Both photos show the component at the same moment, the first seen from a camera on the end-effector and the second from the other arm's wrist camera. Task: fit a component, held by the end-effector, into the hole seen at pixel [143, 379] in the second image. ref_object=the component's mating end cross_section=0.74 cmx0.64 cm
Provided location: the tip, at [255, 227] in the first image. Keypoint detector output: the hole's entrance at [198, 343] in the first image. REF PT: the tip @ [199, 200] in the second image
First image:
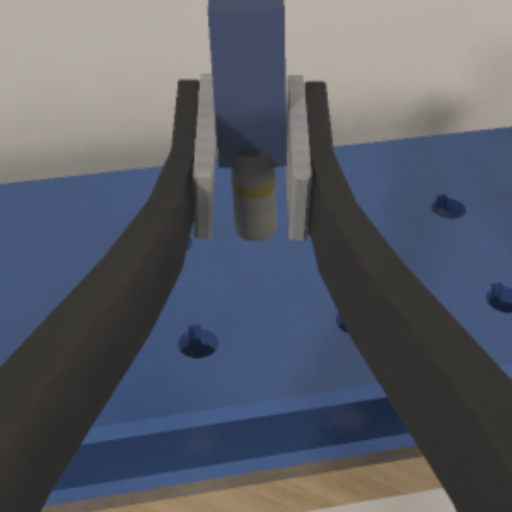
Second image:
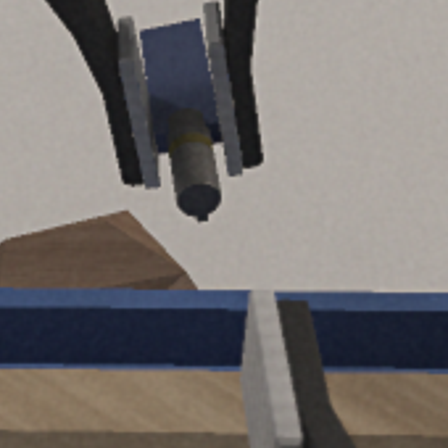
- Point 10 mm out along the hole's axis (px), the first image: [197, 300]
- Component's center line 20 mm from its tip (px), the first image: [251, 123]
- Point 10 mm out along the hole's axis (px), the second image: [141, 327]
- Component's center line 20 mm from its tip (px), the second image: [184, 111]
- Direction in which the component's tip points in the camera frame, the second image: [0.04, 0.74, -0.67]
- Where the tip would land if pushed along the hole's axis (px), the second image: [211, 340]
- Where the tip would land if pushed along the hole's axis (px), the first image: [253, 365]

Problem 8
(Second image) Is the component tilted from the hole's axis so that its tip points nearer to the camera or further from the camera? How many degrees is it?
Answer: 5° further

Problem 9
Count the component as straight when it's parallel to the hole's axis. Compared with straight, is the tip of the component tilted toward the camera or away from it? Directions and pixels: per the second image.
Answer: The tip is tilted 5° away from the camera.

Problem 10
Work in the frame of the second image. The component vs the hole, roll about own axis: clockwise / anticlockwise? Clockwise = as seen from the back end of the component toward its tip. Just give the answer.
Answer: Clockwise

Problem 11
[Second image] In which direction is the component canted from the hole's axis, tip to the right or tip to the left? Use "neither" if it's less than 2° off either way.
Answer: Right

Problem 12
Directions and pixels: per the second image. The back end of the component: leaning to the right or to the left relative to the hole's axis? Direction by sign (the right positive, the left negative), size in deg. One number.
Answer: -3

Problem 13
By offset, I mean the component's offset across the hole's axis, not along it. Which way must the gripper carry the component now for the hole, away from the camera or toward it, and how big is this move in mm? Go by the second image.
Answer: Away from the camera, 5.9 mm.

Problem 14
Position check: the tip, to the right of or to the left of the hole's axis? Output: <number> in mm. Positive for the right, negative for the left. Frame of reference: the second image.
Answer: 8.8

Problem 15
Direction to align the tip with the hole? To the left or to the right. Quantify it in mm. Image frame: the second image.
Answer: 8.8 mm left

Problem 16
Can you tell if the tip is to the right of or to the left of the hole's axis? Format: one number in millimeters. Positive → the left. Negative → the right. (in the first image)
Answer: -9.3

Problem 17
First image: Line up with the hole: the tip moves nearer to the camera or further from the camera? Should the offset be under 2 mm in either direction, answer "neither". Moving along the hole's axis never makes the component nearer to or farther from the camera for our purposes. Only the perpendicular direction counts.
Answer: Further

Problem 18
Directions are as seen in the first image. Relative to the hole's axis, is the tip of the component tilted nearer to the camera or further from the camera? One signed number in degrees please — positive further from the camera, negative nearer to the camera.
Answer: 6
